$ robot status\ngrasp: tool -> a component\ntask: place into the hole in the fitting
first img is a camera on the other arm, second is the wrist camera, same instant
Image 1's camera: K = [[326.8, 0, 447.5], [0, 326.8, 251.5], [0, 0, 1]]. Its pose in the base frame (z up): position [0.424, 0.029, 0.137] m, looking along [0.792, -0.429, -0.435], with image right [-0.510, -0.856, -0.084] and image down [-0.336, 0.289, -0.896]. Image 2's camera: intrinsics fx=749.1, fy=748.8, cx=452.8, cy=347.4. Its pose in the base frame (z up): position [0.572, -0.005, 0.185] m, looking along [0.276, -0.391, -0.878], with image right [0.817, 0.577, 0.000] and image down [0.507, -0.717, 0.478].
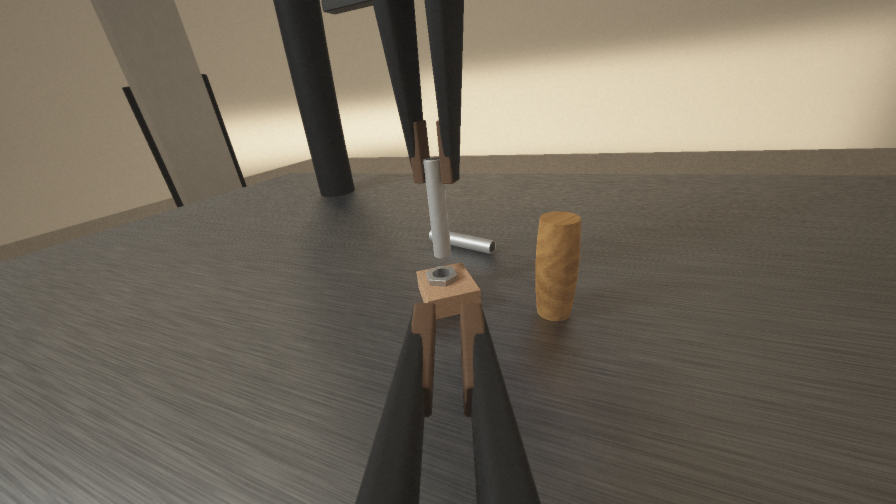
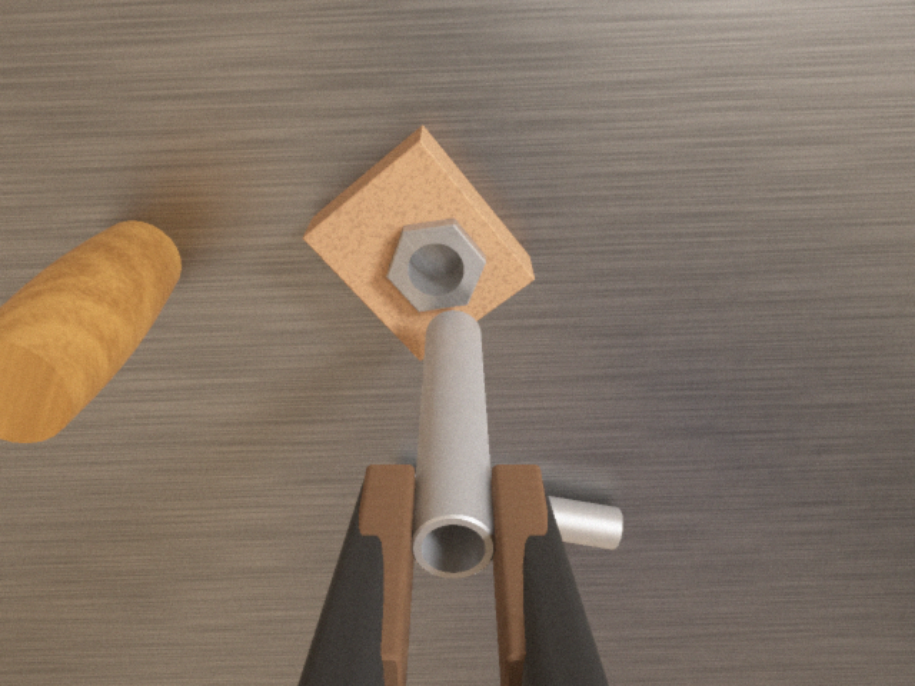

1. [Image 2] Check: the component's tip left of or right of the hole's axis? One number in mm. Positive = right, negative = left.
+4
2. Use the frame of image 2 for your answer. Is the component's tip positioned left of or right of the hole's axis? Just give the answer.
Right
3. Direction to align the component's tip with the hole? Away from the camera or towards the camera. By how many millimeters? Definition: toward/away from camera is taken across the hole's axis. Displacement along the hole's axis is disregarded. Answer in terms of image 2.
Towards, 13 mm
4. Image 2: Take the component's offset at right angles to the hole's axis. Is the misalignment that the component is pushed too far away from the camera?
Yes
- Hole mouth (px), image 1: [441, 272]
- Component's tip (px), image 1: [442, 254]
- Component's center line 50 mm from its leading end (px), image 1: [436, 189]
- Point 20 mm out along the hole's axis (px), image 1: [438, 248]
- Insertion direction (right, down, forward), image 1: [0.08, 0.90, 0.44]
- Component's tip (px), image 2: [453, 335]
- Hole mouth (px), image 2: [435, 270]
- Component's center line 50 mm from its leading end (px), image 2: [453, 466]
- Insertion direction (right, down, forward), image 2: [0.00, -0.48, 0.88]
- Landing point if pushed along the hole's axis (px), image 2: [453, 319]
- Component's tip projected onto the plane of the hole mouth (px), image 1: [443, 263]
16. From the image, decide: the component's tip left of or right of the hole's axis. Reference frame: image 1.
Right
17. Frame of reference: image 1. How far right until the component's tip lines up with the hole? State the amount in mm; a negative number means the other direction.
-2
